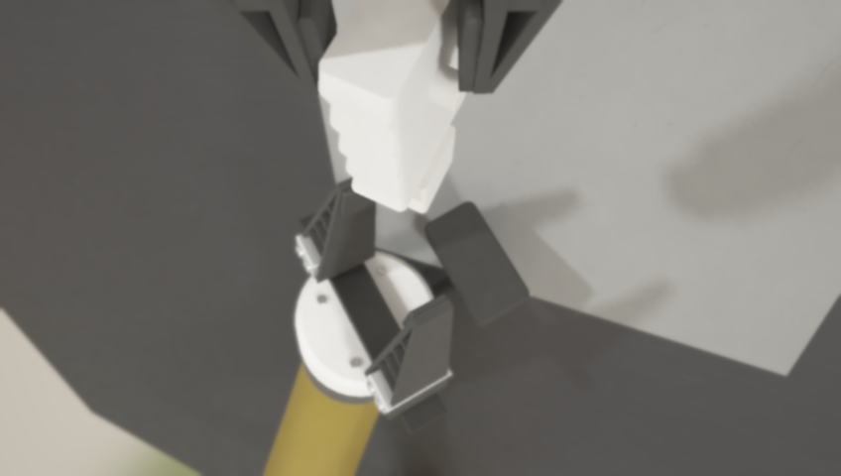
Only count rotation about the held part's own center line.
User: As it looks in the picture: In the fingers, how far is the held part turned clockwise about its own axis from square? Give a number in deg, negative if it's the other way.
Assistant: 25.6
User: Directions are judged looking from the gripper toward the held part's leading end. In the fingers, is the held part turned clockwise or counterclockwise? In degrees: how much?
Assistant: 25.6 degrees clockwise
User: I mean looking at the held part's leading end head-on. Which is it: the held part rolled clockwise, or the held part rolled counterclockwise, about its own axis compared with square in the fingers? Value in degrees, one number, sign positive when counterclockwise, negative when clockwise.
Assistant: 25.6
